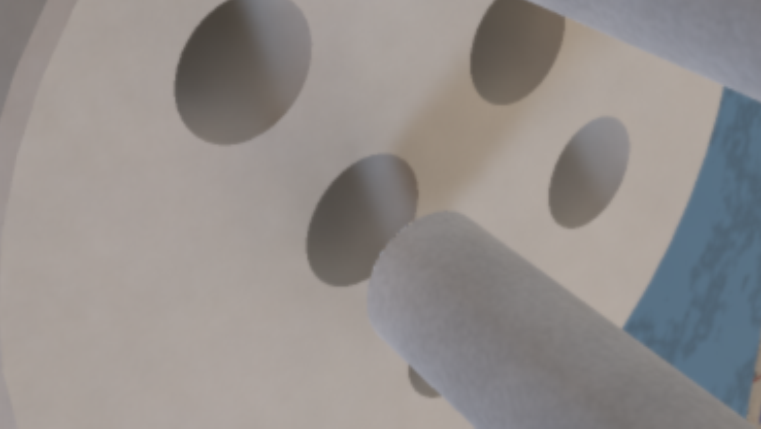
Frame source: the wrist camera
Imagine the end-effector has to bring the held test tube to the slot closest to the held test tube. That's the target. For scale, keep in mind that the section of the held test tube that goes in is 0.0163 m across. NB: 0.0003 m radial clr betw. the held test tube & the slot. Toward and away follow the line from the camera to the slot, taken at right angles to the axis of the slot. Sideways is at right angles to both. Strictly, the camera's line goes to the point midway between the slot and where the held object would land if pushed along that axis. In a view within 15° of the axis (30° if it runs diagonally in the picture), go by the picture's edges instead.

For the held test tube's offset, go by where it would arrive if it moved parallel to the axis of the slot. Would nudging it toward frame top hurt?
No
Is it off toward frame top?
No
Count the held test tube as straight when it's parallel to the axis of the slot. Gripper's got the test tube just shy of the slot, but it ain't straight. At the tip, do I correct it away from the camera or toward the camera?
Toward
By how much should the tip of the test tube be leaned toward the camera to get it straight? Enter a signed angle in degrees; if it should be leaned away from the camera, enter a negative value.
6°
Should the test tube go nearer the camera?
Yes
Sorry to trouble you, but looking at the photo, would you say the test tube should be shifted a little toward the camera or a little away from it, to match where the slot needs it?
toward
